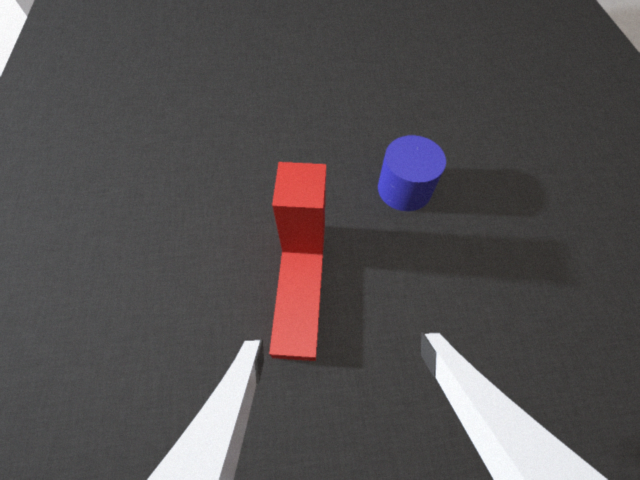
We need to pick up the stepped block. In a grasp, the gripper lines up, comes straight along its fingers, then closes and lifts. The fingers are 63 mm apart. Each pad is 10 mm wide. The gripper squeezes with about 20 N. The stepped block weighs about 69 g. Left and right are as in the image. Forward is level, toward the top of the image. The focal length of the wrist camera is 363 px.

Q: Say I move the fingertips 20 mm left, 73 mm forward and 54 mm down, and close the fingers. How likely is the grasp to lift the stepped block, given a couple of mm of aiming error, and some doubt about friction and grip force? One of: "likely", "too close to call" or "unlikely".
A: too close to call

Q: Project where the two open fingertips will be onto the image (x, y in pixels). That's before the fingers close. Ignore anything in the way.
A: (252, 247) and (353, 243)

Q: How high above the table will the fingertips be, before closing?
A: 27 mm
